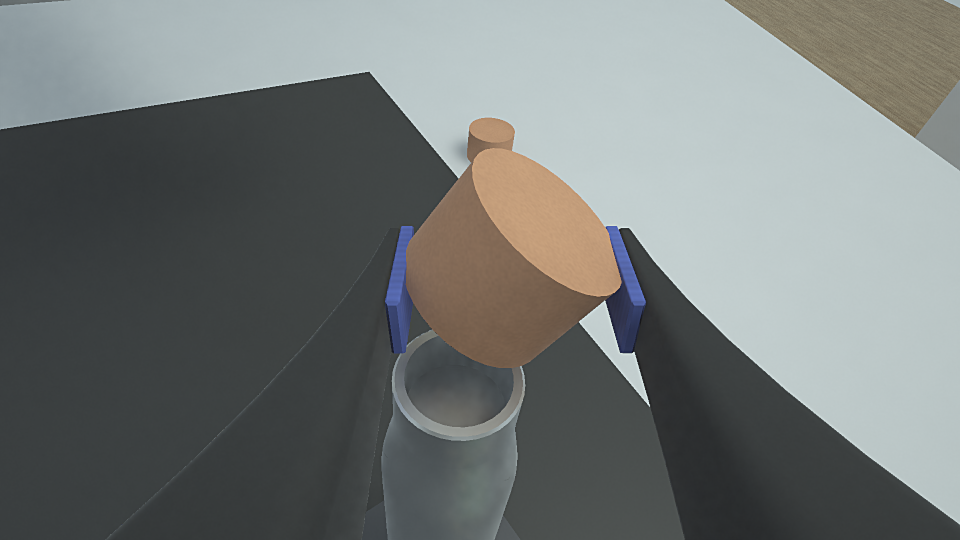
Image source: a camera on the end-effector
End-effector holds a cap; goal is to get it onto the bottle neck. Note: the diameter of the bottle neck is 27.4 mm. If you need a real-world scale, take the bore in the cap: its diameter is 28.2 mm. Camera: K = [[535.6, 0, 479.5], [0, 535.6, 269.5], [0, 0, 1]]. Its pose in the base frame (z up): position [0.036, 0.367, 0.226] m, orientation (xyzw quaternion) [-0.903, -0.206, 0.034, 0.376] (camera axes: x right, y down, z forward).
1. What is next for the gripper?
Swing the cap's tail end 29° to the left and 6° nearer to the camera, pivoting on its lower end. Move the cap 1.2 mm to the left and 8.7 mm nearer to the camera. Then push it straight on.
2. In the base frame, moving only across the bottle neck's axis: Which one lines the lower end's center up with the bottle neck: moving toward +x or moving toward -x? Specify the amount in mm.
1.6 mm +x
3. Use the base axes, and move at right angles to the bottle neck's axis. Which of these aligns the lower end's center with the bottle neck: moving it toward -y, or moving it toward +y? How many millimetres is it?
8.6 mm -y
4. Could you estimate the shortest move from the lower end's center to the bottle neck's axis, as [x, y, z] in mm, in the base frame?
[1.6, -8.6, 0.0]
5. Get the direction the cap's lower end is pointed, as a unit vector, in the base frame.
[-0.43, -0.24, -0.87]
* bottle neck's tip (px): [459, 376]
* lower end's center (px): [476, 294]
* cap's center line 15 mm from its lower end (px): [523, 245]
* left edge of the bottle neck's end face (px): [395, 368]
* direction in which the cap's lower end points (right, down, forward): [-0.57, 0.60, 0.55]
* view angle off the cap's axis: 54°
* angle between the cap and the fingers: 86°
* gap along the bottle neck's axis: 16.1 mm
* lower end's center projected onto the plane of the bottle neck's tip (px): [469, 343]
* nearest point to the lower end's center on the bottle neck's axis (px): [465, 328]
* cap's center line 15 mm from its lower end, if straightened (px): [483, 237]
